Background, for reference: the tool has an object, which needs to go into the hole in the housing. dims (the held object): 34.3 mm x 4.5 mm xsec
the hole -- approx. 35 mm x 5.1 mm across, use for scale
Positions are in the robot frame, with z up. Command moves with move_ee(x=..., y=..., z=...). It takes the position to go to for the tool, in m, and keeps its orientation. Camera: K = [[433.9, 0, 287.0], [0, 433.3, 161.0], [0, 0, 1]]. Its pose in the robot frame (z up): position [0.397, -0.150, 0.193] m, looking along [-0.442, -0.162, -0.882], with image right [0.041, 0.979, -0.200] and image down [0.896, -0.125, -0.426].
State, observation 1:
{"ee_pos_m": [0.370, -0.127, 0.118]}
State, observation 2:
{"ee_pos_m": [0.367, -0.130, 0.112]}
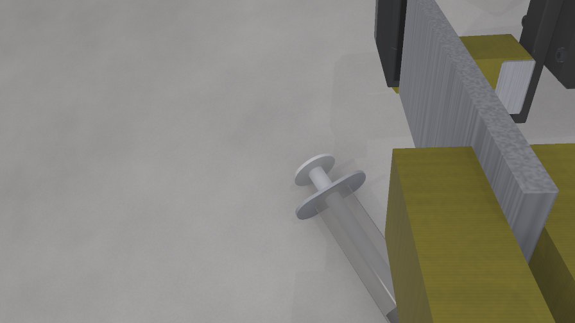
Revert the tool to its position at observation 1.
move_ee(x=0.370, y=-0.127, z=0.118)
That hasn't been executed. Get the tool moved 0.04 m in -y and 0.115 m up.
move_ee(x=0.367, y=-0.170, z=0.227)
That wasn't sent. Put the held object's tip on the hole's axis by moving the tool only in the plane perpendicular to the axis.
move_ee(x=0.367, y=-0.130, z=0.112)
